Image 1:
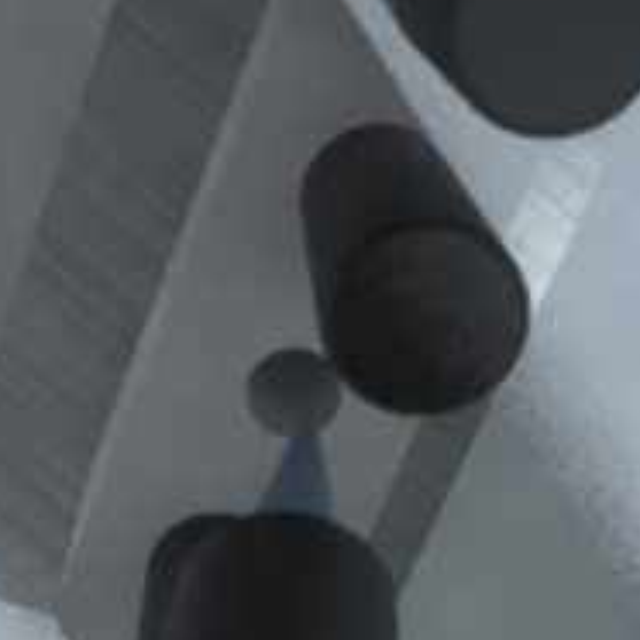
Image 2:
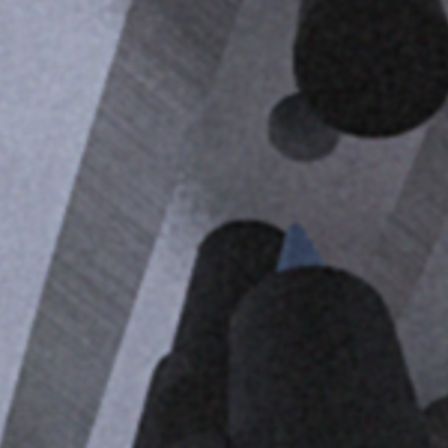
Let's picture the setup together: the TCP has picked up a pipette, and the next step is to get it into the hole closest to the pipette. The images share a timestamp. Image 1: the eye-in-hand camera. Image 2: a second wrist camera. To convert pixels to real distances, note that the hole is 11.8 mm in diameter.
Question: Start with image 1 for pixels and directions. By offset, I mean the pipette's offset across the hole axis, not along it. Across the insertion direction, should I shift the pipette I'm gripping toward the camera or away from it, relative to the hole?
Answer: I should shift it away from the camera.
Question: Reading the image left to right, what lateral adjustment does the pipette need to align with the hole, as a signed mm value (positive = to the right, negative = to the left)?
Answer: -1 mm
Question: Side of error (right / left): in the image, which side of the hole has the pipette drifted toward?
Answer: Right
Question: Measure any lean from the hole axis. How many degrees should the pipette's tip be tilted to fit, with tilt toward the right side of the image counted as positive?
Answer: -6°
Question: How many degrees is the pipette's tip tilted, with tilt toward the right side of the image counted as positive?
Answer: 6°
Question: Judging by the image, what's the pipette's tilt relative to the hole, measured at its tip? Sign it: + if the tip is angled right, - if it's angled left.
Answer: 6°
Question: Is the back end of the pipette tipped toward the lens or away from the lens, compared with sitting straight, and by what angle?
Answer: Away from the lens, 4°
